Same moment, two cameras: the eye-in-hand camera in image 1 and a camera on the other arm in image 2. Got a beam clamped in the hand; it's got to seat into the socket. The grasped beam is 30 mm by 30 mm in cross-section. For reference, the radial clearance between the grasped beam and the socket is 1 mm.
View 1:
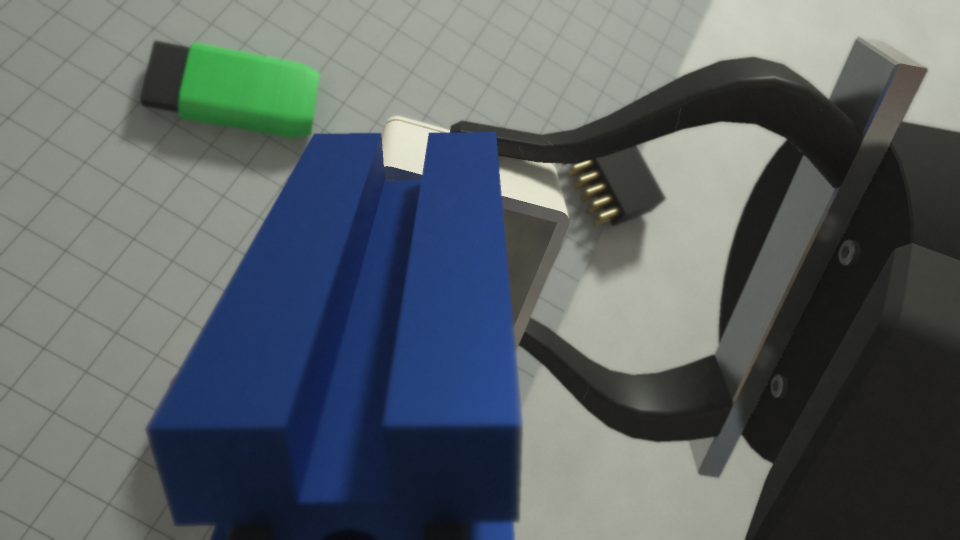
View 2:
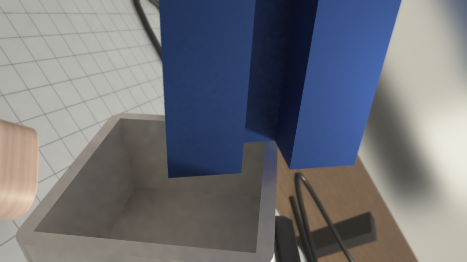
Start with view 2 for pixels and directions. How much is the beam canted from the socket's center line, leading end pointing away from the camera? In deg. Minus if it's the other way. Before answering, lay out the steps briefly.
If it were straight, the beam would be seen about 58° from end-on
It's seen about 60° from end-on
Its back end leans 60 - 58 = 2° farther from the camera, so its leading end points closer to the camera
Final answer: -2
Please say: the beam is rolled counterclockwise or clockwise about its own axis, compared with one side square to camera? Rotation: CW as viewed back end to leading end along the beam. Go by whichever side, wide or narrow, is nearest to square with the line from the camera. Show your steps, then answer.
Across its leading end, its midline runs from (166, 126) to (319, 120)
Square to the camera, that would run from (168, 117) to (324, 129)
So it's rolled about 14° counterclockwise
Final answer: counterclockwise
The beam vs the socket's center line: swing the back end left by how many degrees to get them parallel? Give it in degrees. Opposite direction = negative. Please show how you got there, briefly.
Leading end at (245, 123)
20 mm back along its center line: (254, 17)
If it were straight, that would be at (247, 17)
The difference has a component of 7.7 px right
At about 6.14 px/mm, that's 7.7 / 6.14 = 1.3 mm
Its back end leans asin(1.3 / 20) = 4° that way, so its leading end points left
Final answer: +4
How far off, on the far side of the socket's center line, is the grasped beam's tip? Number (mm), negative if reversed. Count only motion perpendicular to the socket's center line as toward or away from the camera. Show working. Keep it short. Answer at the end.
View 2: leading end at (245, 123), socket at (171, 169)
View 1: leading end at (409, 215), socket at (449, 272)
Let g be the gap along the axis, d the offset away from view 2's camera, and s the offset to the right in view 2
s ≈ 14.0 mm
In view 2 it looks 6.7 mm out along the axis: 0.78 g + 0.61 d - 0.09 s = 6.7
In view 1 it looks -7.1 mm across the axis (right is positive): -1.0 d + 0.05 s = -7.1
Solving: g = 4.1 mm, d = 7.8 mm
Final answer: +7.8
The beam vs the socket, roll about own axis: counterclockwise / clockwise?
counterclockwise
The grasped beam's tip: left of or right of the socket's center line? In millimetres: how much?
right, 14.0 mm
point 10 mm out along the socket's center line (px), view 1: (449, 303)
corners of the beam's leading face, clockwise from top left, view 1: (314, 133), (496, 132), (495, 288), (332, 289)
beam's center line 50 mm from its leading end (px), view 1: (377, 400)
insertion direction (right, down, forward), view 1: [-0.03, -0.55, 0.84]
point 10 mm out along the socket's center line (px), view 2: (165, 121)
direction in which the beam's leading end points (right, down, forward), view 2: [-0.05, 0.85, 0.52]
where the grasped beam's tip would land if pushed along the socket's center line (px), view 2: (245, 140)
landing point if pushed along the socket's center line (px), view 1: (411, 204)
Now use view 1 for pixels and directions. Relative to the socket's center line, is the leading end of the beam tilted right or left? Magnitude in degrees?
right, 1°
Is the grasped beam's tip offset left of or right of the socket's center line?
left
